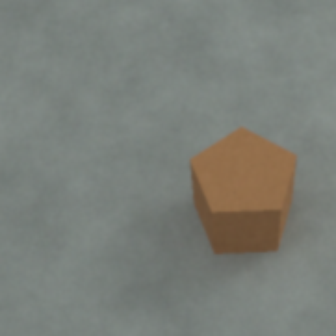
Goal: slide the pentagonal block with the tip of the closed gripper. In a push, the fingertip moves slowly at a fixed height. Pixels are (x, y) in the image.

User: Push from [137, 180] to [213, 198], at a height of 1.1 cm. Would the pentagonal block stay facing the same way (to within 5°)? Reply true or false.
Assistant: true
